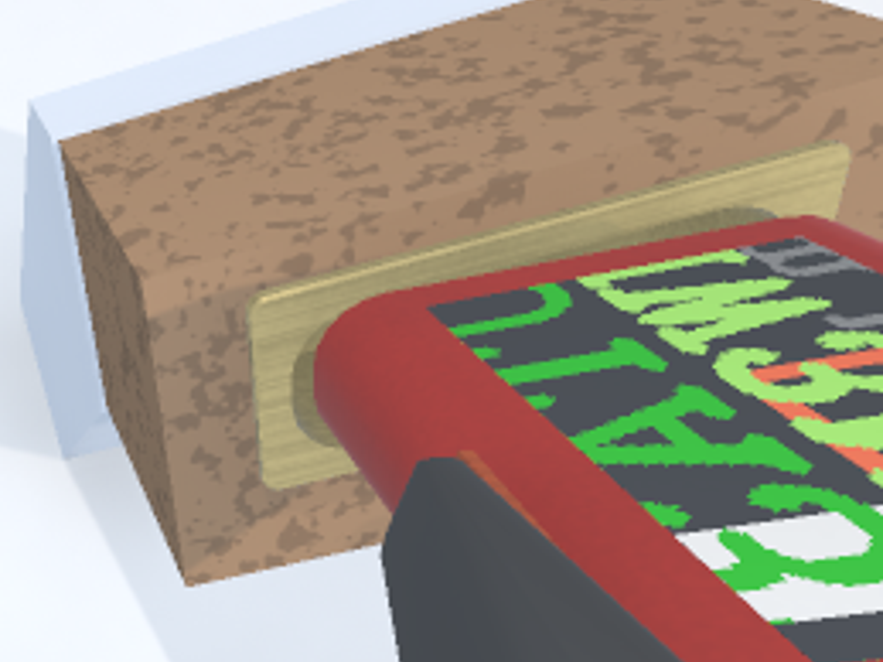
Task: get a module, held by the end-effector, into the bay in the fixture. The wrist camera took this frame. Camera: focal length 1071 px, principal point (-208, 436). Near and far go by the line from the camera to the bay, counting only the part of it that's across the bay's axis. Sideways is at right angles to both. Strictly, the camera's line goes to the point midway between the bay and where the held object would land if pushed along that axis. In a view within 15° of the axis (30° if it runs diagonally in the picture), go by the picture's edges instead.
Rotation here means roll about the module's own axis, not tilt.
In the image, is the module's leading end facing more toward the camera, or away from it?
Away
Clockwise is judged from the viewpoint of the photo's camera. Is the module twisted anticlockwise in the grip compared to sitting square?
Yes
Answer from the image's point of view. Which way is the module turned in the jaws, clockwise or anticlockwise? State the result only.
Anticlockwise
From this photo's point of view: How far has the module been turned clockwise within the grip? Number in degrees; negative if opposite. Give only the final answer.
-15
